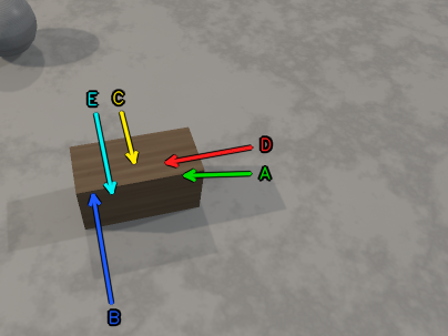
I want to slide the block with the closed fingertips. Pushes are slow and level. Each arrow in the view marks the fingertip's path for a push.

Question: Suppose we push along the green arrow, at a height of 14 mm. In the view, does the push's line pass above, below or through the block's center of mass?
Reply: Through it

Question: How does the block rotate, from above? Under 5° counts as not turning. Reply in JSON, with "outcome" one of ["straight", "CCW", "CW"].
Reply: {"outcome": "straight"}
